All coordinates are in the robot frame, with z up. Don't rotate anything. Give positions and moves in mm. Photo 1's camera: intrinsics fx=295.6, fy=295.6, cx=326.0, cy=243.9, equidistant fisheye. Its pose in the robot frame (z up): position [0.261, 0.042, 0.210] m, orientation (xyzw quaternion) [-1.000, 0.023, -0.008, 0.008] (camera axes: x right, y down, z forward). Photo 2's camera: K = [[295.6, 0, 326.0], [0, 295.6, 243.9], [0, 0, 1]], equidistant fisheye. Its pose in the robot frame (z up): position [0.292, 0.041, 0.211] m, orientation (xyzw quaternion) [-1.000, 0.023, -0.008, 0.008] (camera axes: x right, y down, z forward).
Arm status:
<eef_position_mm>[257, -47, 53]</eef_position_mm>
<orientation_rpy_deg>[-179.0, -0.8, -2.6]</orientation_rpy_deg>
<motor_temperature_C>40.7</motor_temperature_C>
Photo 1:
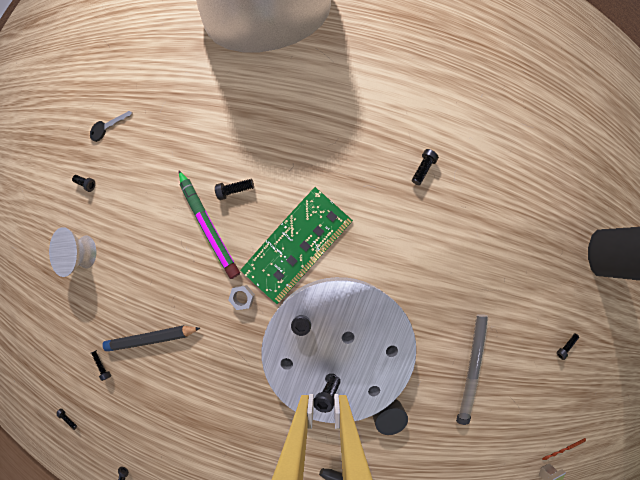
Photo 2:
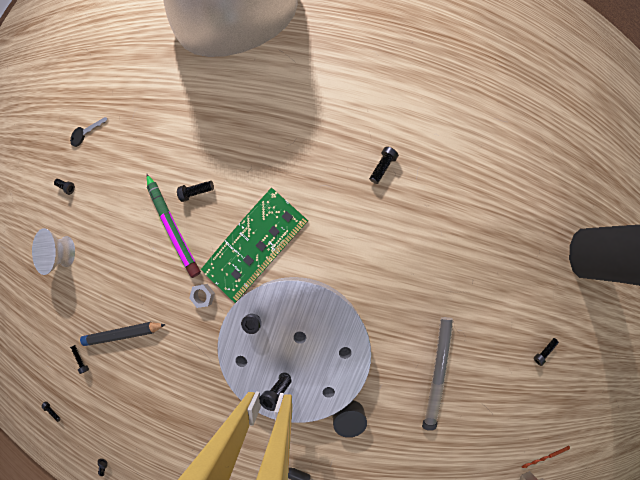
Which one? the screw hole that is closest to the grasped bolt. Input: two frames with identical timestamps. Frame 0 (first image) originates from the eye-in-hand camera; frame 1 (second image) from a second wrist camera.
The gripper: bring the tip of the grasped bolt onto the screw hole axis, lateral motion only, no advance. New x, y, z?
[255, -50, 53]
